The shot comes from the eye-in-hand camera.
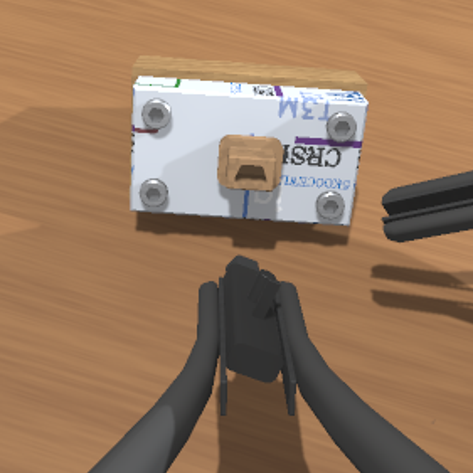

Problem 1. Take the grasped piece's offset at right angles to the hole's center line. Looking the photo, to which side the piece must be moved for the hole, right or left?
Right

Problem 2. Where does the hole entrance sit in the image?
(251, 174)

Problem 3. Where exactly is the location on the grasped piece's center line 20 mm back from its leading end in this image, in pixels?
(249, 318)

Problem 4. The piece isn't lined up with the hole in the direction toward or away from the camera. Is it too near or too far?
Too far

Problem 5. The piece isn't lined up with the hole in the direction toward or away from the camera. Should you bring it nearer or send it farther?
Nearer

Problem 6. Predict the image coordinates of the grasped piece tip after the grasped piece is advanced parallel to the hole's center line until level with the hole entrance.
(241, 211)

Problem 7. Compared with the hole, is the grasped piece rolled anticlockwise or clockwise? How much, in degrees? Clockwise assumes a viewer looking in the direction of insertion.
18 deg clockwise

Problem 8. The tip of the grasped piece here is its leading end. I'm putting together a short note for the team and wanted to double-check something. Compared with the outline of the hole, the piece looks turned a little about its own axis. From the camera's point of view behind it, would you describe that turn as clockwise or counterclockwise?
Clockwise

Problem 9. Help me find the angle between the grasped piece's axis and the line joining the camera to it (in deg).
25

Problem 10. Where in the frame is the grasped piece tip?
(244, 264)

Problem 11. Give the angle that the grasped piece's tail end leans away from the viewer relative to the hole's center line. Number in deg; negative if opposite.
-1

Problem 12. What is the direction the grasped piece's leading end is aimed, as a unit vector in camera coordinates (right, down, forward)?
[0.00, -0.37, 0.93]
